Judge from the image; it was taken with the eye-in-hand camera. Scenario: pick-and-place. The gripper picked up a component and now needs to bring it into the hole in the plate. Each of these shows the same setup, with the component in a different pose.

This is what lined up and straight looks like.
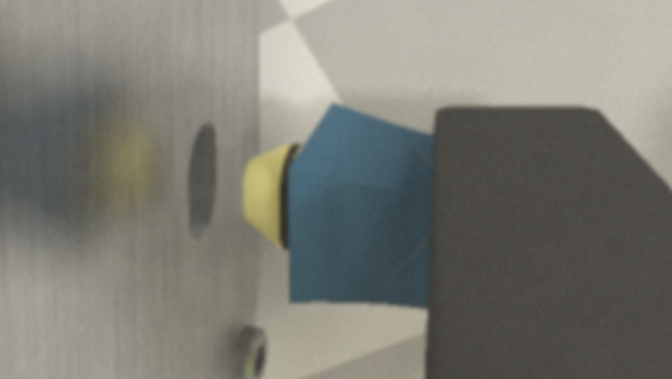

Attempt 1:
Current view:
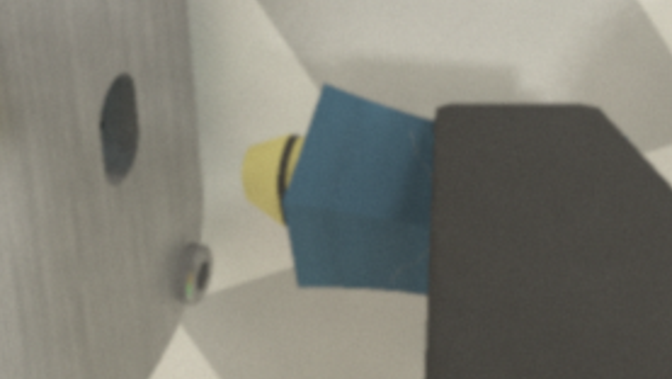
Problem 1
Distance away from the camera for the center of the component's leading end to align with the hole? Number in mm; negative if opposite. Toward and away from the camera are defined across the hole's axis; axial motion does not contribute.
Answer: -0.6
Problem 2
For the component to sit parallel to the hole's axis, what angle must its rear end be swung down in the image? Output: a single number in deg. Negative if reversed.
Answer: 1
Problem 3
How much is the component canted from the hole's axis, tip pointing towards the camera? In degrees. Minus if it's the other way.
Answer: 4
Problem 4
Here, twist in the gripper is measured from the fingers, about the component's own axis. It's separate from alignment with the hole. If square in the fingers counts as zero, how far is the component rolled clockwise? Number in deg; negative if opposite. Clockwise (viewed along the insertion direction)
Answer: -26
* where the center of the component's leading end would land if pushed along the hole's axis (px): [119, 145]

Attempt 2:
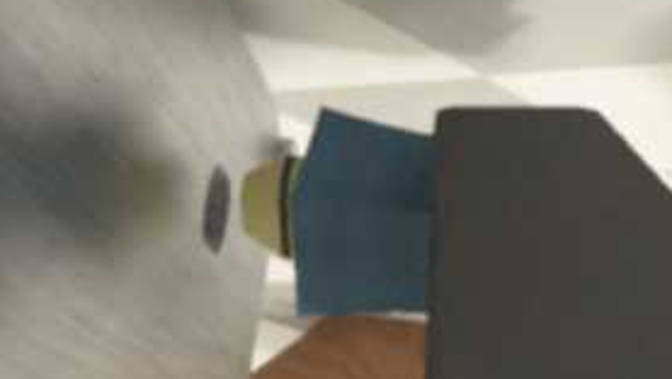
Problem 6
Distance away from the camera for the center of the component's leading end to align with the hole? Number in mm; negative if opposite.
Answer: 2.1
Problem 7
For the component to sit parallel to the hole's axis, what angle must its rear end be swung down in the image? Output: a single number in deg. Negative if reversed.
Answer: 1
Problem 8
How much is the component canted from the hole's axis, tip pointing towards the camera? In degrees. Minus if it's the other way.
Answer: -2
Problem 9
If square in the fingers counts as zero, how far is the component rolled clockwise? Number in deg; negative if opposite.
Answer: -9
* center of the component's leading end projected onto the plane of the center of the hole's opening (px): [213, 197]

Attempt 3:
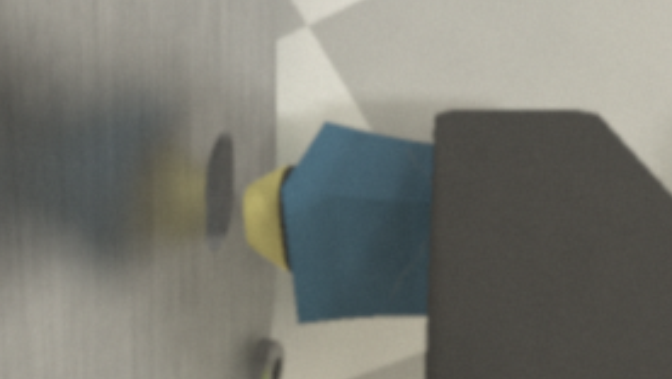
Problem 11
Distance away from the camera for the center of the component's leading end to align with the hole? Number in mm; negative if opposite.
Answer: -3.4
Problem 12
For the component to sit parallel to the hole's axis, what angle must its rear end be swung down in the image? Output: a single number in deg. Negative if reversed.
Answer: 6
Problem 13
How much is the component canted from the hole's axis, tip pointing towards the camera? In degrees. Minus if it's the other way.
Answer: -3
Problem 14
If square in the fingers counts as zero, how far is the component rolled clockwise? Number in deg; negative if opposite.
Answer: 0
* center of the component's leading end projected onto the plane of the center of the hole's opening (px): [229, 211]

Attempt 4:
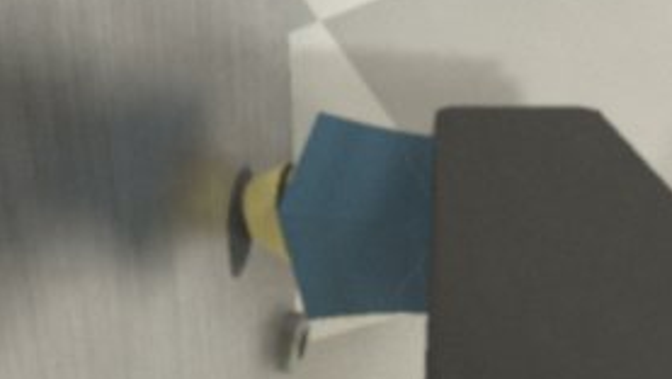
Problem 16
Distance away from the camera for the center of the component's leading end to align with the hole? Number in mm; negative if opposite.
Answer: -1.0
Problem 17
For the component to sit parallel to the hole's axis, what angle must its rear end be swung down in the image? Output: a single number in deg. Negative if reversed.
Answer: 6
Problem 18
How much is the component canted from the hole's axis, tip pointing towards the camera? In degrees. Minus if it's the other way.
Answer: -7
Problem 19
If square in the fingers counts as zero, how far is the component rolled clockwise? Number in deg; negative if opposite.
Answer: -16
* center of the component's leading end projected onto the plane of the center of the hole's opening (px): [246, 208]

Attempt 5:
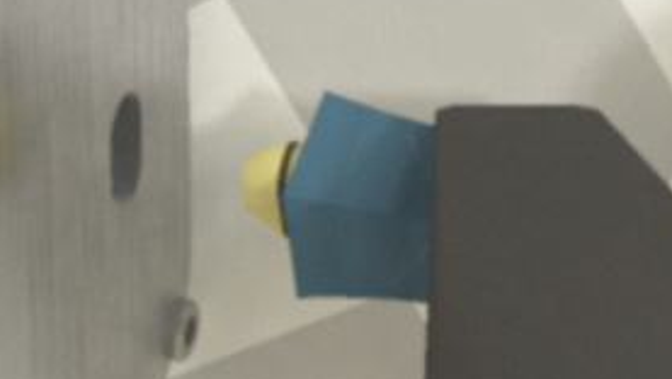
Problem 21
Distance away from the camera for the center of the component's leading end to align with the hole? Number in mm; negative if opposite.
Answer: -1.4
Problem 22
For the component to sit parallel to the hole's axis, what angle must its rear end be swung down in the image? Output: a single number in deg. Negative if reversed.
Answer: 0
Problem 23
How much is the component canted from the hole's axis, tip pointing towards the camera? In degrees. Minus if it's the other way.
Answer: 0
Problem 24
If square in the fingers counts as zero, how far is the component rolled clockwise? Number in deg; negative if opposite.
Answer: -18
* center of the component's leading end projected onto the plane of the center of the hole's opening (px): [130, 161]

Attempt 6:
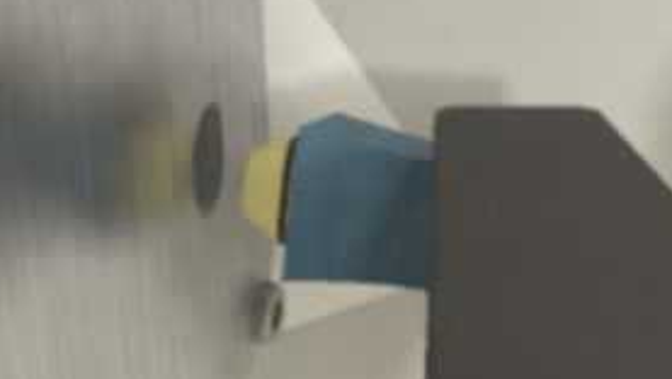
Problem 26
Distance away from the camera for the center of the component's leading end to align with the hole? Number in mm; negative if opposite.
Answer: -3.7
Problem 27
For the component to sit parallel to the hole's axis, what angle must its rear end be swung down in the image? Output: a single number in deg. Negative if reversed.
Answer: 0
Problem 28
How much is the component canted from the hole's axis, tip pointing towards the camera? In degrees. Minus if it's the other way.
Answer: 0
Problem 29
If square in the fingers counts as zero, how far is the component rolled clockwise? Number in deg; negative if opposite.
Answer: 20
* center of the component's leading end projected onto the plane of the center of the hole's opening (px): [220, 177]
